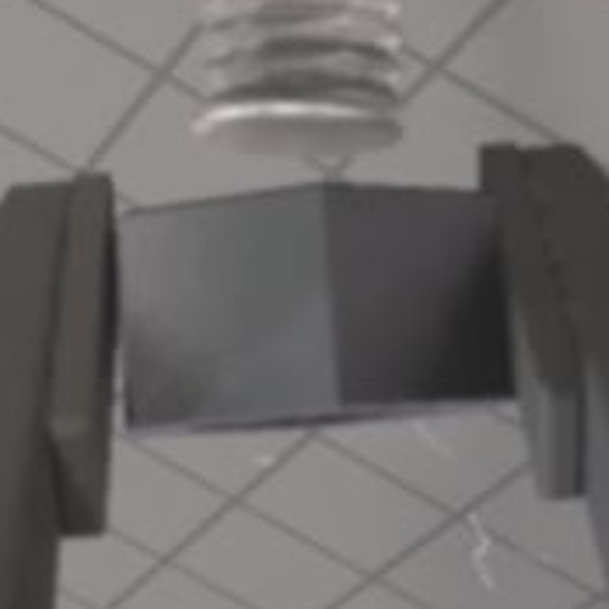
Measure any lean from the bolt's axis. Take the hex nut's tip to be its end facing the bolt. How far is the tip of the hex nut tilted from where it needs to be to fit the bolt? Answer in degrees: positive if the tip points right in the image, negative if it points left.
-5°
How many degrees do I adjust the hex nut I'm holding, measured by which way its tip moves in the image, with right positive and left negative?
5°
